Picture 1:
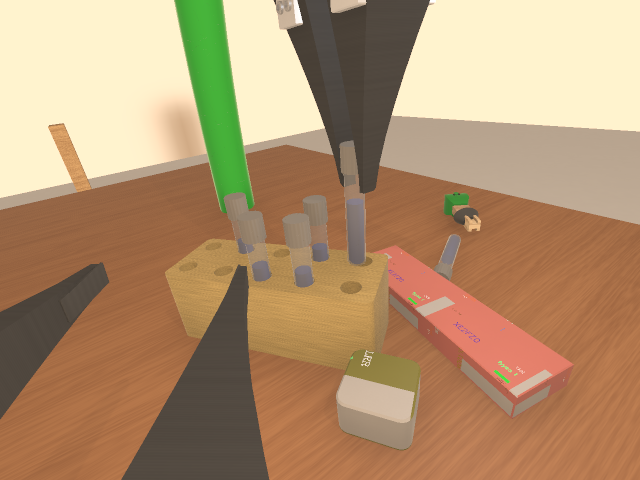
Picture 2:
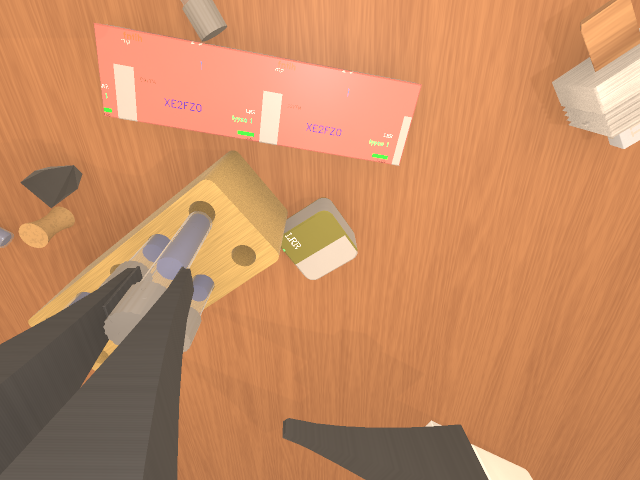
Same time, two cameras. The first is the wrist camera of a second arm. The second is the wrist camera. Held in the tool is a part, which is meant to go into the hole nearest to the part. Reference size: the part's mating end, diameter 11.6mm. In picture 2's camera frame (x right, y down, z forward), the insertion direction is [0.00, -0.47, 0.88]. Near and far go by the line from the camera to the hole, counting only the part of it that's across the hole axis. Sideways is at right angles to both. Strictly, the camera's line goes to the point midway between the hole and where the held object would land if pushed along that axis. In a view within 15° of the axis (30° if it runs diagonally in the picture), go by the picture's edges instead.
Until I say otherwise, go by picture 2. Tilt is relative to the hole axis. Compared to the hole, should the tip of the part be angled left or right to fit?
Right.
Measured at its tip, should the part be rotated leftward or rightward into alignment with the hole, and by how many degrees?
Rightward, 1.5°
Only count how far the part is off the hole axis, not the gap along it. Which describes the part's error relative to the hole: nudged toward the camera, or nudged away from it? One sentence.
It's nudged away from the camera.
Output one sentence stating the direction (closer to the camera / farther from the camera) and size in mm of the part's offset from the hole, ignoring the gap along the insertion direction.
The part is 3.8 mm farther from the camera.
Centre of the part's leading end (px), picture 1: (356, 261)
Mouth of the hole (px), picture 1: (362, 261)
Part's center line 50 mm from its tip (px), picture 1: (354, 186)
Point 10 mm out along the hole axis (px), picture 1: (362, 247)
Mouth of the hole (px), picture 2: (202, 213)
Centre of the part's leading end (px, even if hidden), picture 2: (200, 221)
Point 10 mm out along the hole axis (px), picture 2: (195, 222)
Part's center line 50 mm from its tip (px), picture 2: (161, 282)
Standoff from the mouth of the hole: 1.1 mm
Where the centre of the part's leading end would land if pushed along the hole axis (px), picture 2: (200, 220)
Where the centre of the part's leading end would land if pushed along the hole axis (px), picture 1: (356, 262)
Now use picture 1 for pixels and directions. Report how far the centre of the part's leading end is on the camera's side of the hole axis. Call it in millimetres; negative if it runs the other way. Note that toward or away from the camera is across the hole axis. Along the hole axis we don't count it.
1.6
